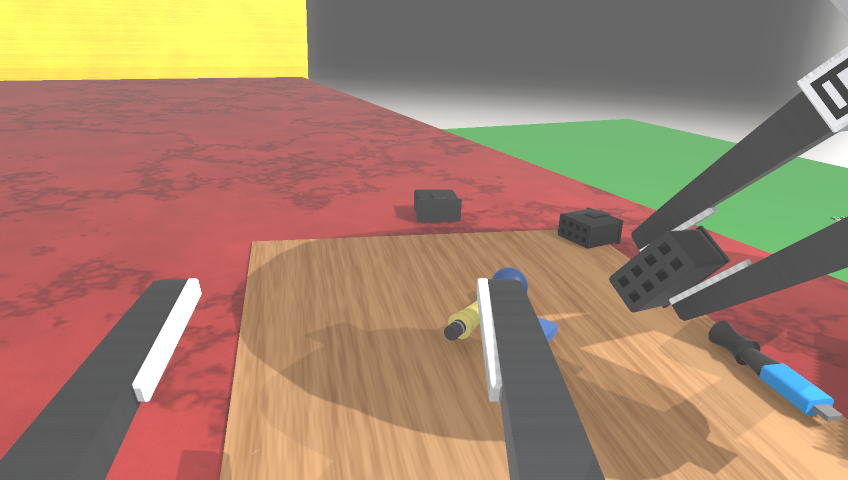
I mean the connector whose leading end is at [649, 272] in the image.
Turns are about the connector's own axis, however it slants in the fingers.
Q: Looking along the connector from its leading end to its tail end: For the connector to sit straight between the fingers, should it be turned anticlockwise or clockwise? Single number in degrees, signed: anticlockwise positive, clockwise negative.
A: -9
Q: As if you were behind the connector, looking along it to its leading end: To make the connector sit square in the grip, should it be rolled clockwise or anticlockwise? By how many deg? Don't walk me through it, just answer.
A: Anticlockwise, 9°
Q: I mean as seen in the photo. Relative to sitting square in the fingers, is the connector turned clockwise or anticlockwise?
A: Anticlockwise
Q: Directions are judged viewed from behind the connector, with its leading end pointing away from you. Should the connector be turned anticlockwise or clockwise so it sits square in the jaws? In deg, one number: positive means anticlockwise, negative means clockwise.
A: +9
